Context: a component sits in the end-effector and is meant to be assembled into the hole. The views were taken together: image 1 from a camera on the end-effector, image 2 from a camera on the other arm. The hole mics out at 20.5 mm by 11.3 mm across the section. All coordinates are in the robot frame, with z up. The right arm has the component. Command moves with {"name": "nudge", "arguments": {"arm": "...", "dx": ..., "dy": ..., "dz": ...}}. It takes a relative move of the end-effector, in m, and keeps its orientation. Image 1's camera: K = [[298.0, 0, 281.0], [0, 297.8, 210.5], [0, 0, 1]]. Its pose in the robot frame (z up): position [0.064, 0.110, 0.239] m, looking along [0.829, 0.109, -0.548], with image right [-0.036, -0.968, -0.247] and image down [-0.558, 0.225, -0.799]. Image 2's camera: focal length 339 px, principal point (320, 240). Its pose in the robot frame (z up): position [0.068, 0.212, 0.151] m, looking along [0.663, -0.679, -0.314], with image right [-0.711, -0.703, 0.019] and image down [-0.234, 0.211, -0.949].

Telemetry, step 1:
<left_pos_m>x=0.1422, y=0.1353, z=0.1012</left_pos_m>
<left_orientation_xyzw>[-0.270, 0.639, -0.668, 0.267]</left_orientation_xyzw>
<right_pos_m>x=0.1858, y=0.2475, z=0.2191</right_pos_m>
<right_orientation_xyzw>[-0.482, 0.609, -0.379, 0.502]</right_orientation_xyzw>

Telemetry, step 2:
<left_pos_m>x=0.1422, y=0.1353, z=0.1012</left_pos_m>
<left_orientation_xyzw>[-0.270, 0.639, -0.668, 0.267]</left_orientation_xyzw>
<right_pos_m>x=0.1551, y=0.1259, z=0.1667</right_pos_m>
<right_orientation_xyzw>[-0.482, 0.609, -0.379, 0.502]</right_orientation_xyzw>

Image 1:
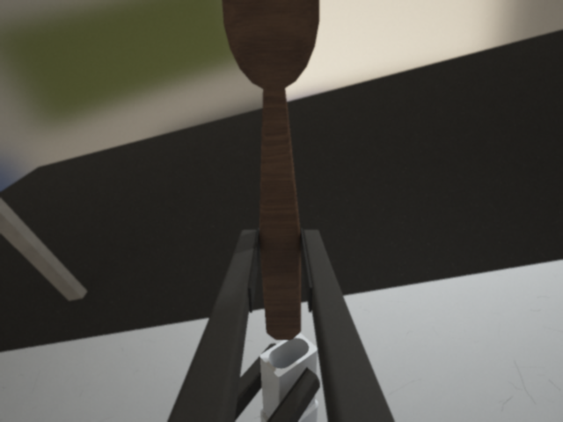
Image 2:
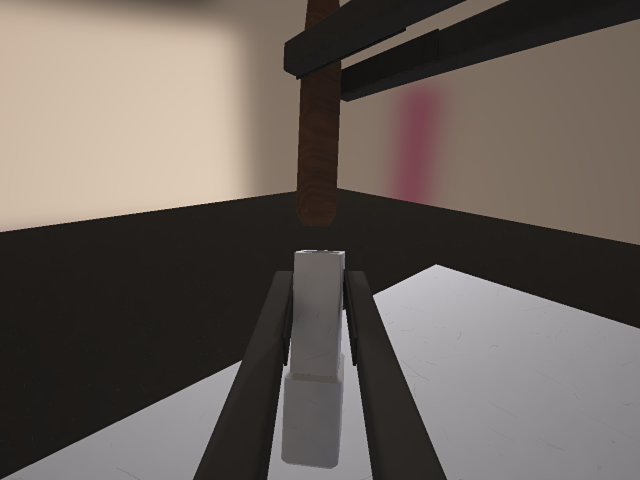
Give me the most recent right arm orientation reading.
[-0.482, 0.609, -0.379, 0.502]
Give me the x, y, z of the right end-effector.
x=0.1551, y=0.1259, z=0.1667
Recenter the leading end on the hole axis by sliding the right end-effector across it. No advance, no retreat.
{"name": "nudge", "arguments": {"arm": "right", "dx": -0.0010, "dy": -0.0023, "dz": -0.0003}}
